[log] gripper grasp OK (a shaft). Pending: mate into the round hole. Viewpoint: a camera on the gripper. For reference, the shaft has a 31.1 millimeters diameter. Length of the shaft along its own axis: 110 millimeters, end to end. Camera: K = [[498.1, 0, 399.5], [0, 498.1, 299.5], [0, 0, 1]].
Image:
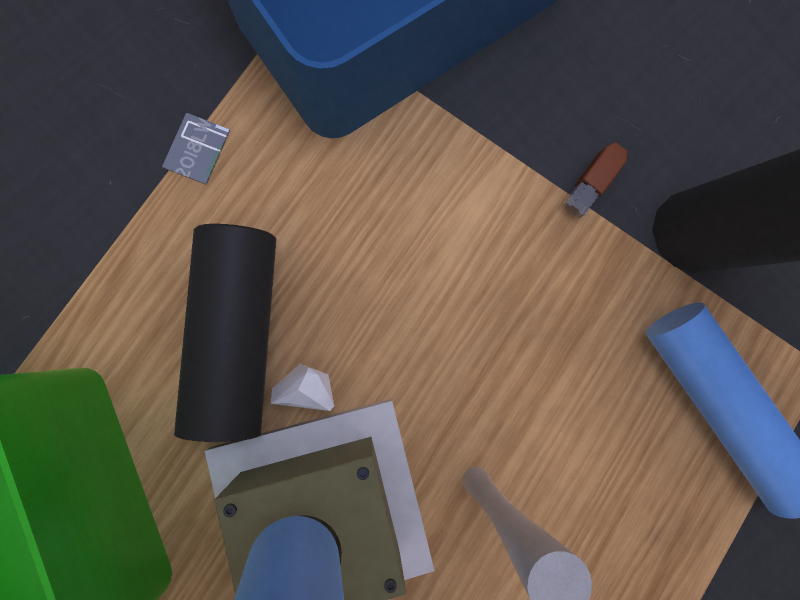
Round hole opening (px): (302, 555)
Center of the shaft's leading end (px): (293, 562)
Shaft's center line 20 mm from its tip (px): (291, 589)
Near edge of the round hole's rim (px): (314, 516)
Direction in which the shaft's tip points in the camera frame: [-0.17, 0.11, 0.98]
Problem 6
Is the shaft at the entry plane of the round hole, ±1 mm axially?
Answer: No
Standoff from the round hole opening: 28.7 mm
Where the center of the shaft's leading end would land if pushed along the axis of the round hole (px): (303, 531)
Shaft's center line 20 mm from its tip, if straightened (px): (284, 591)
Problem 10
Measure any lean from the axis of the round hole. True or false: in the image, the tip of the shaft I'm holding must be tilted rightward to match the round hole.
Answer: True
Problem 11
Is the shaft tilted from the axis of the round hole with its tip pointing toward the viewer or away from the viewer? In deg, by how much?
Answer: Away, 3°
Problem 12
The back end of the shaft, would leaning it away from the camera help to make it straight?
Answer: Yes
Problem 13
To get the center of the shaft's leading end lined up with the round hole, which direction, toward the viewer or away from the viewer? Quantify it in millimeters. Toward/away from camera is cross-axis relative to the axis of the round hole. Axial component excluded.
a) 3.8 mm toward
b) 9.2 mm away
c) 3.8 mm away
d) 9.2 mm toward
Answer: b
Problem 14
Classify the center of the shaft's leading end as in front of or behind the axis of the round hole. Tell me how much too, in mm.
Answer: In front, 9.2 mm
